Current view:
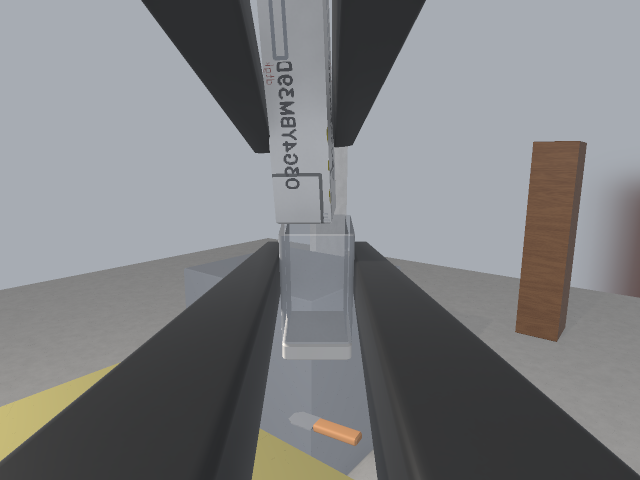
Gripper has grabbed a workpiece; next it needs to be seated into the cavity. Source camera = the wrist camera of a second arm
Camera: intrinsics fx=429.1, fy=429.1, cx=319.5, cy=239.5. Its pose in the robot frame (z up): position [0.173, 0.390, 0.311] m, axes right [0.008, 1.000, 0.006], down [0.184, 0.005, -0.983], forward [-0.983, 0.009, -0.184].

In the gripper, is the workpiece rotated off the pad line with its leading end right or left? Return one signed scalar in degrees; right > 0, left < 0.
-1
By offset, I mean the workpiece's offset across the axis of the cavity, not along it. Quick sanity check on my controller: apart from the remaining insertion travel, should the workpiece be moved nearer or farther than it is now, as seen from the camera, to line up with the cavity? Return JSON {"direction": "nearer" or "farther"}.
{"direction": "nearer"}
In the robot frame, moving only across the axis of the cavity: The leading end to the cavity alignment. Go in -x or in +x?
+x
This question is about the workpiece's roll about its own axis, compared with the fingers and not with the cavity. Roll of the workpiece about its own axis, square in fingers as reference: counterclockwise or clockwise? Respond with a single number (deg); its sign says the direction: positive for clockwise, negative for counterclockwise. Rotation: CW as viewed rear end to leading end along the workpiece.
10
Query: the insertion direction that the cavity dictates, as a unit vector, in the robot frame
[-0.16, 0.01, -0.99]
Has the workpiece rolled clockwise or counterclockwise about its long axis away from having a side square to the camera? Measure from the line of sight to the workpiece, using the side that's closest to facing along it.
clockwise
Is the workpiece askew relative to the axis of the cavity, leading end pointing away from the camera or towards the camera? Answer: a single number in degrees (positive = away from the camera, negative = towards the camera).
1
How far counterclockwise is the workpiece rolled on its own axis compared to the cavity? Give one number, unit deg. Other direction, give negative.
-7
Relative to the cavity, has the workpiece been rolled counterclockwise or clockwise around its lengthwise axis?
clockwise
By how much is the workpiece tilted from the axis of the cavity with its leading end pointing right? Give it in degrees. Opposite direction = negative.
3
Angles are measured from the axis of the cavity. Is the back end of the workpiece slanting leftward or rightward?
It slants leftward.
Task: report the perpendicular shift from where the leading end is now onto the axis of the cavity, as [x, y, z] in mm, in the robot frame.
[4.4, 2.9, -0.7]
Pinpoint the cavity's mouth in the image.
(316, 224)
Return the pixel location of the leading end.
(307, 216)
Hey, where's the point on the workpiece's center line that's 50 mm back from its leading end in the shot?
(297, 44)
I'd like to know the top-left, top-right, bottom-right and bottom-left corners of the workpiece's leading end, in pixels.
(288, 209), (334, 208), (329, 223), (278, 224)
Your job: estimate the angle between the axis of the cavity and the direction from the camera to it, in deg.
72°
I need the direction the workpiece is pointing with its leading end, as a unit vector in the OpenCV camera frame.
[0.05, 0.94, 0.35]
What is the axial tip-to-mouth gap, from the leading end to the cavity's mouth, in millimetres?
1 mm
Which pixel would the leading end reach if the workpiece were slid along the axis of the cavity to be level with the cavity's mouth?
(307, 220)
